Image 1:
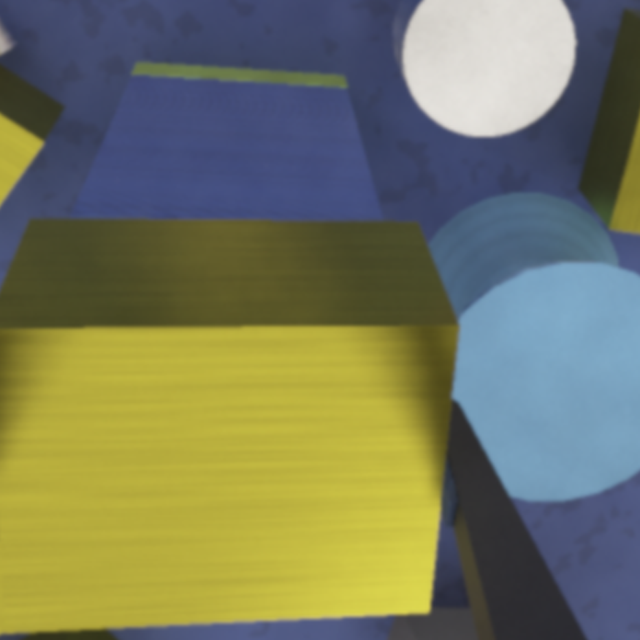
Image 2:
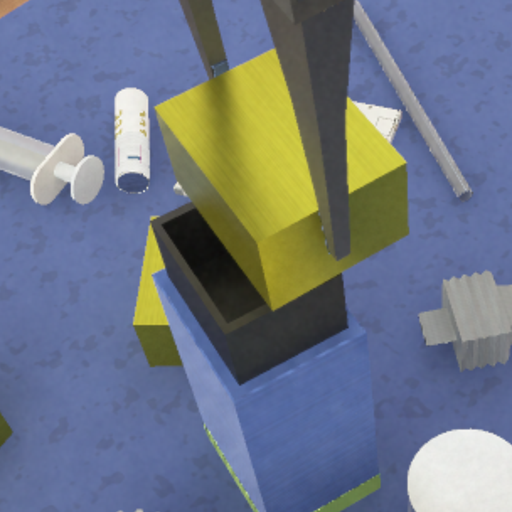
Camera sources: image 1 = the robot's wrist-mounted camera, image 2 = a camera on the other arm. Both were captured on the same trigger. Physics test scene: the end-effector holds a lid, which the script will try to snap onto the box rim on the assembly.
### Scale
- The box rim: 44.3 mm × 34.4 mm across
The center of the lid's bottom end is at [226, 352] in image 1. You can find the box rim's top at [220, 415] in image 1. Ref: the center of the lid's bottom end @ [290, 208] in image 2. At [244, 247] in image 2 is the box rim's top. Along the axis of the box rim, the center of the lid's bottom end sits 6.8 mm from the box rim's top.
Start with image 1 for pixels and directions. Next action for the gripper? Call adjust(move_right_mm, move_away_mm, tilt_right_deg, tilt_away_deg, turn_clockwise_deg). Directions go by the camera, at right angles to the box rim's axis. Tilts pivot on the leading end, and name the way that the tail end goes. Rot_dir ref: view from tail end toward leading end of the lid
adjust(-0.3, 14.7, -2, -1, 2)

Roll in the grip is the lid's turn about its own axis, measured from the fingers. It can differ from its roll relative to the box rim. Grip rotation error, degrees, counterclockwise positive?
+2°

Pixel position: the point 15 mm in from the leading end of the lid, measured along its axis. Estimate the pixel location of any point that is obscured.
[226, 414]

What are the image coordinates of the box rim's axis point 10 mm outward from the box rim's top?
[217, 455]

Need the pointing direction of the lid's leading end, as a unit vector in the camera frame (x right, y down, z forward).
[-0.14, -0.37, 0.92]

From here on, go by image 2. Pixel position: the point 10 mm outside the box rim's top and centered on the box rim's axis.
[238, 223]

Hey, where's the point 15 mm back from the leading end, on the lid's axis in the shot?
[284, 170]

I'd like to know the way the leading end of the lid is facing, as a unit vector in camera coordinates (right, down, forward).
[0.03, 0.52, 0.85]

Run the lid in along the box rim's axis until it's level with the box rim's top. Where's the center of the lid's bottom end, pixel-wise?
[293, 224]

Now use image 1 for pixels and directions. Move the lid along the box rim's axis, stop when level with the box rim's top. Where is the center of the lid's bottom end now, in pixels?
[228, 328]

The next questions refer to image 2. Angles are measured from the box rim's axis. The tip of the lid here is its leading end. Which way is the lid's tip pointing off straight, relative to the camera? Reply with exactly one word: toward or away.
away

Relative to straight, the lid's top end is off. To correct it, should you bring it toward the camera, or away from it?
away

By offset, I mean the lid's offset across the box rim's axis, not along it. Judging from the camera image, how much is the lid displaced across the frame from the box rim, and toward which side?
14.0 mm toward the right

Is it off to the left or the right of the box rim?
right
